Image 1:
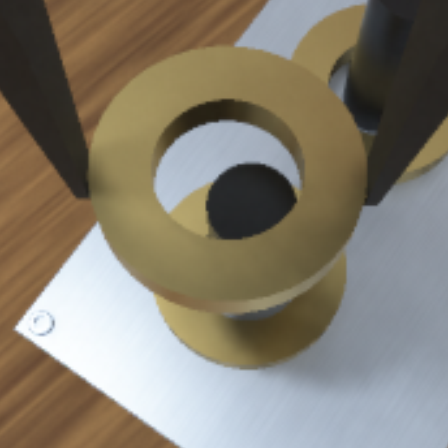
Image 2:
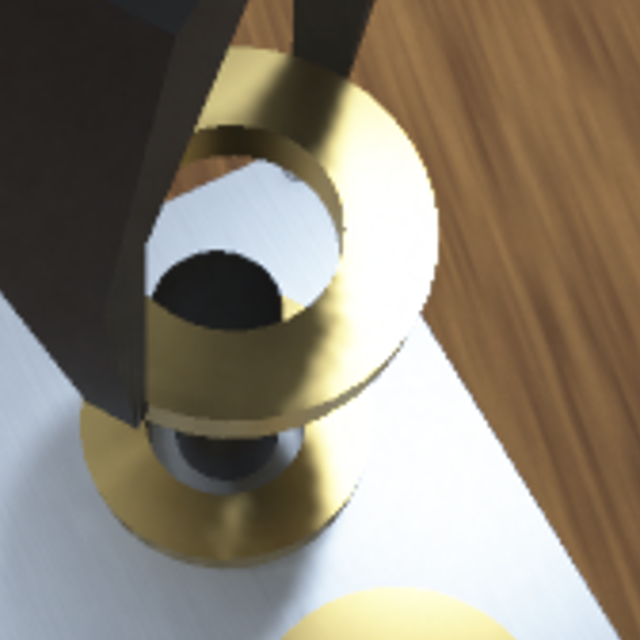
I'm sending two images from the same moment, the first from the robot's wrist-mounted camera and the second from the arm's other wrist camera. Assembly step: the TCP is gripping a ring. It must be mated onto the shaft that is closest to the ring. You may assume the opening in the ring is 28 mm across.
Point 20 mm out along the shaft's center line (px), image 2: (210, 242)
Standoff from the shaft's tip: 0.0093 m
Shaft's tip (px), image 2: (216, 310)
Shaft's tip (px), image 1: (251, 205)
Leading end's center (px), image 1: (227, 186)
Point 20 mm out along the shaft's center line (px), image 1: (253, 164)
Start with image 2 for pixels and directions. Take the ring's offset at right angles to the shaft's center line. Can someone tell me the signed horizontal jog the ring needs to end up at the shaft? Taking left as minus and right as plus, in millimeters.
-2.6 mm
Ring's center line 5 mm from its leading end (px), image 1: (228, 175)
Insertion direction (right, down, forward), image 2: [0.02, 0.30, 0.95]
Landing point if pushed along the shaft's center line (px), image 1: (228, 204)
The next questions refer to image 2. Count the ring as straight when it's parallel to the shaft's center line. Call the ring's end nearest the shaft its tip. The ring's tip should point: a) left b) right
b
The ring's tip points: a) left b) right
a
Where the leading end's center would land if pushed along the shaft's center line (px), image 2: (233, 283)
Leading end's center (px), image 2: (231, 252)
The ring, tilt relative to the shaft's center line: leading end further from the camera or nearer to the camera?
Further
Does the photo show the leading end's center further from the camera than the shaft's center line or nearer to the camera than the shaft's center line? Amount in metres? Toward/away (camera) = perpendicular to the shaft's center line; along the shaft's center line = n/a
Further, 0.0040 m
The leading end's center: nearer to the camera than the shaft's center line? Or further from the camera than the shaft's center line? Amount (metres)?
Further, 0.0040 m
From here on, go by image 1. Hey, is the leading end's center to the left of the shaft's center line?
Yes
